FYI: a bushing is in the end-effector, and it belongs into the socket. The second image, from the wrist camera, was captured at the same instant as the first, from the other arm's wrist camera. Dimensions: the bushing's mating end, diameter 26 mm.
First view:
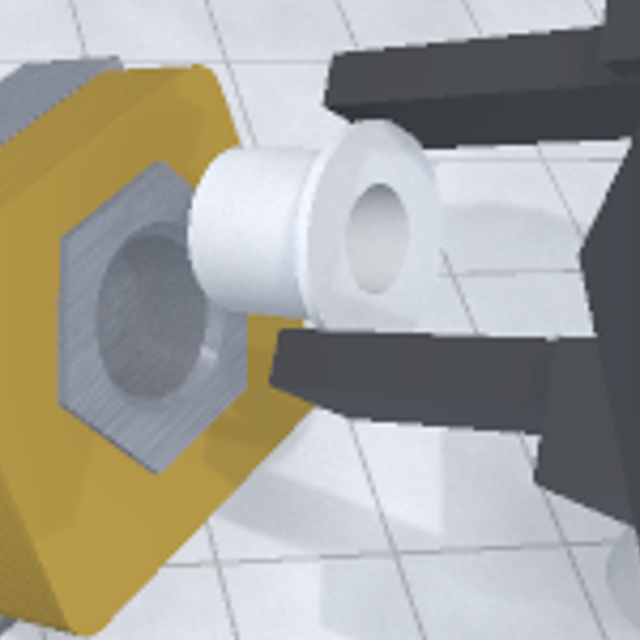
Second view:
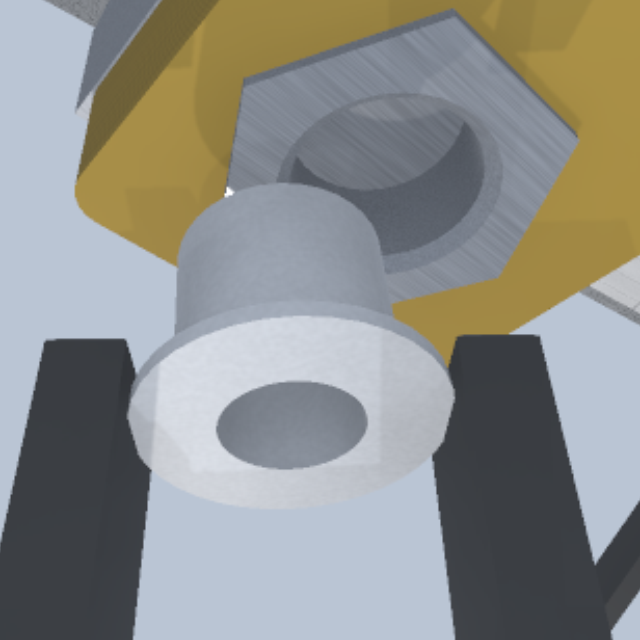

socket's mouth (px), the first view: (162, 317)
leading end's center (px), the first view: (241, 228)
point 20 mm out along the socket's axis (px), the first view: (260, 324)
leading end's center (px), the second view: (279, 267)
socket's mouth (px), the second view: (387, 194)
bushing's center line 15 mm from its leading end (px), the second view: (286, 356)
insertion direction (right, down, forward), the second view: [-0.02, -0.81, 0.58]
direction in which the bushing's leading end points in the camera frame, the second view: [-0.05, -0.79, 0.61]
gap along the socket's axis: 12.8 mm
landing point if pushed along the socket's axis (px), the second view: (277, 201)
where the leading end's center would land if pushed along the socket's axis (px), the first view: (180, 227)
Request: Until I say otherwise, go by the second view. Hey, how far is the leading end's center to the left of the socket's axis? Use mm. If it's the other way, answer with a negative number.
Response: 15.0
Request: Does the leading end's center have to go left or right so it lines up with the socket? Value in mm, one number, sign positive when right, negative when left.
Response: 15.0
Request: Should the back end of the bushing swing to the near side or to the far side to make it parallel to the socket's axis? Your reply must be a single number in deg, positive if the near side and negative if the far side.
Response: -2
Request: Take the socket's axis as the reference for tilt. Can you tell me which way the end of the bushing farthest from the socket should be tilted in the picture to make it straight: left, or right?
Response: Left
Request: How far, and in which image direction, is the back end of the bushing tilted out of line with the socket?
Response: 2° to the right
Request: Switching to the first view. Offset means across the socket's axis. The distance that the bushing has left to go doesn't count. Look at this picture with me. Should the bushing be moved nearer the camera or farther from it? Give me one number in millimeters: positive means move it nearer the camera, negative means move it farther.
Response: +3.5 mm
